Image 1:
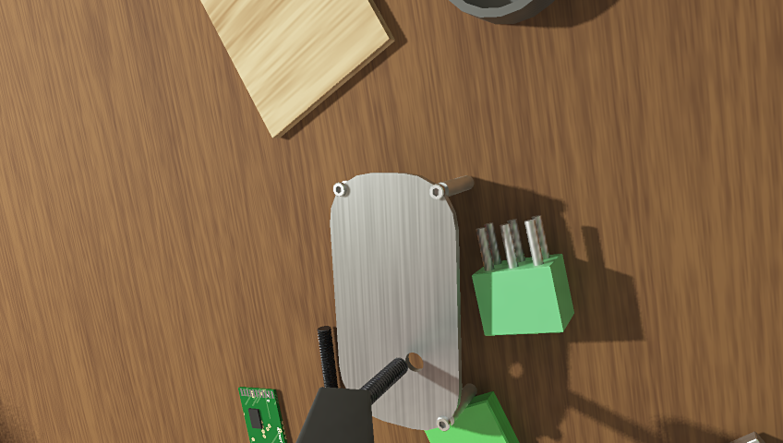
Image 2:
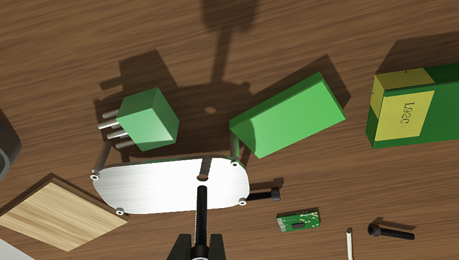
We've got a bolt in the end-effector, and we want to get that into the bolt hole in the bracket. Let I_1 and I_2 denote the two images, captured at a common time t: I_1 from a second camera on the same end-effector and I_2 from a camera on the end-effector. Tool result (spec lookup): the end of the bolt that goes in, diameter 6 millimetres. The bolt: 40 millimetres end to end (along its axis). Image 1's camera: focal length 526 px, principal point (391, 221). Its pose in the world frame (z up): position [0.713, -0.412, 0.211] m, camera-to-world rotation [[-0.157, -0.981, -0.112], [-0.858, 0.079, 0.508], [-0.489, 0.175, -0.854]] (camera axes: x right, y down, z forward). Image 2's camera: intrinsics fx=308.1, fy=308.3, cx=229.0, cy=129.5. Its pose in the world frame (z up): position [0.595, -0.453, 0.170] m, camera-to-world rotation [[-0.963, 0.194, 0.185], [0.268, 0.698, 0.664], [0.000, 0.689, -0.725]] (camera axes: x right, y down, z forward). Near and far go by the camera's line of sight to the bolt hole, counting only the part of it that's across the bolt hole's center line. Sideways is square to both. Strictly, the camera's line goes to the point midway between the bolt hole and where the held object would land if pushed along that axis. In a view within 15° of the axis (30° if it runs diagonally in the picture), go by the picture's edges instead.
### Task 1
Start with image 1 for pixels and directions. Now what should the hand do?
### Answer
Tilt the bolt's rear end 2.4 degrees toward the viewer, pivoting on its leading end. Move the bolt 2.1 mm toward the bottom of the picture and 1.6 mm toward the viewer. Then guide it straight in.

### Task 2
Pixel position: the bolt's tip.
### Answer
(400, 365)

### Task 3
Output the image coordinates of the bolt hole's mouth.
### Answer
(414, 362)

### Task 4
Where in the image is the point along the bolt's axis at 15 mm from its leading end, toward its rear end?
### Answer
(376, 387)

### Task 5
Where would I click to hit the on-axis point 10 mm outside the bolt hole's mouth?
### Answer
(400, 374)

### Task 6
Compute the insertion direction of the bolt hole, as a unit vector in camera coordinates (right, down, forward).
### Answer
[0.49, -0.18, 0.85]

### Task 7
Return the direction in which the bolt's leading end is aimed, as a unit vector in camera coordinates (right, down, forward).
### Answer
[0.50, -0.21, 0.84]

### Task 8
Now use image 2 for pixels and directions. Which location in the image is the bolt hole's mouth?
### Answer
(202, 178)

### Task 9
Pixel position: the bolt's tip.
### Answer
(202, 187)

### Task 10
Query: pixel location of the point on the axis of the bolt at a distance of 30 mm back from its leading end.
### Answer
(200, 240)

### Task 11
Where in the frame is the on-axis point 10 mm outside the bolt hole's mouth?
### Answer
(201, 193)

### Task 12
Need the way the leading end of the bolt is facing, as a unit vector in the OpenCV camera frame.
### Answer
[-0.04, -0.70, 0.71]

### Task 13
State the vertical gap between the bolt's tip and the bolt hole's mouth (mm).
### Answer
4.7 mm

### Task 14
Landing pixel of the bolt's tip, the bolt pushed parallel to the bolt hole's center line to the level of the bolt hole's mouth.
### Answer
(202, 181)

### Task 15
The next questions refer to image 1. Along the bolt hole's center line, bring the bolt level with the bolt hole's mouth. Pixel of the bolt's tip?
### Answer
(407, 359)
